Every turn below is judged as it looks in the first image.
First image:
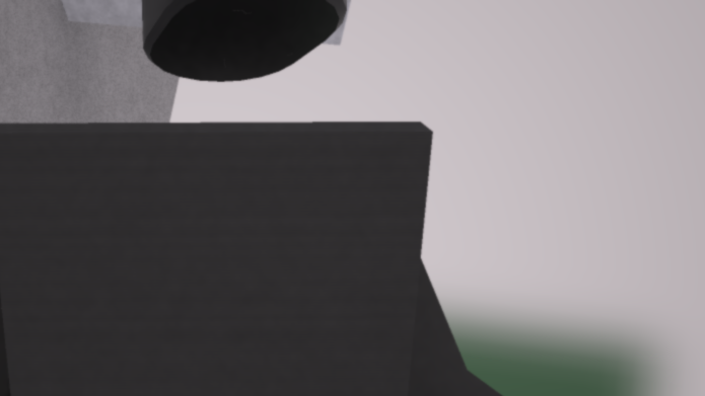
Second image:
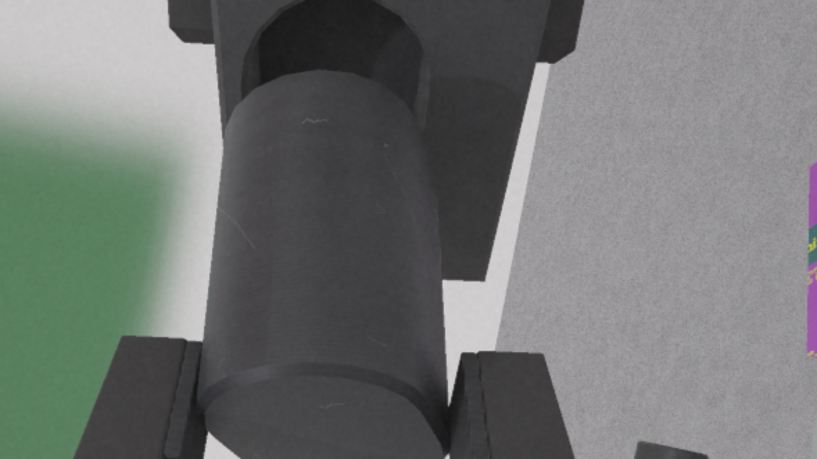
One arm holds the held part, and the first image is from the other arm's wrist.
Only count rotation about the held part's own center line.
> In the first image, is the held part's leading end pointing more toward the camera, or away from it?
Toward

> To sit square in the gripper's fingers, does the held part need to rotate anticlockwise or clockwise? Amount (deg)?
21° anticlockwise

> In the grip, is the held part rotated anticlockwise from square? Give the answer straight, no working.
No
